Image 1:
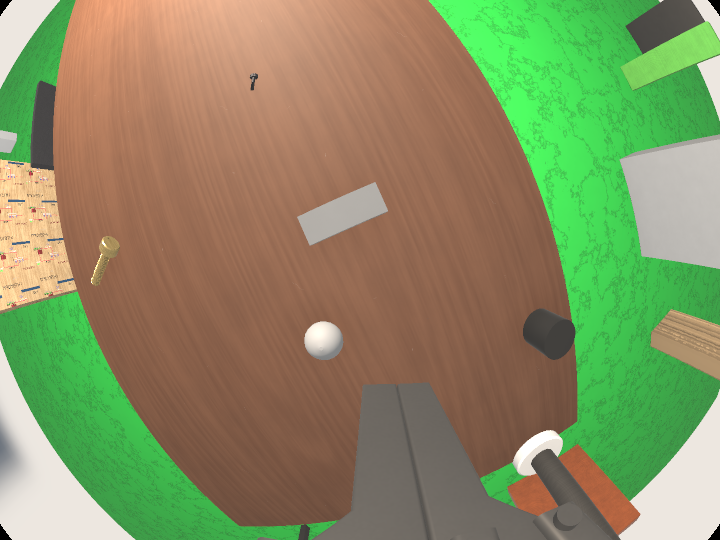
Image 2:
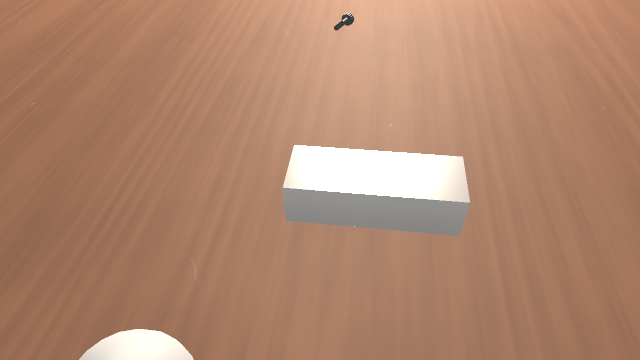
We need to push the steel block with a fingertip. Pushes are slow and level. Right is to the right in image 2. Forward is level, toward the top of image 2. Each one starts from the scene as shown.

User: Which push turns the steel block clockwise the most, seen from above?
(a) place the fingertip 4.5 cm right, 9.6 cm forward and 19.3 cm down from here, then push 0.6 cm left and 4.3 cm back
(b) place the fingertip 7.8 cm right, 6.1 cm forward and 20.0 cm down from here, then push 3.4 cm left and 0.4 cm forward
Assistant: (a)
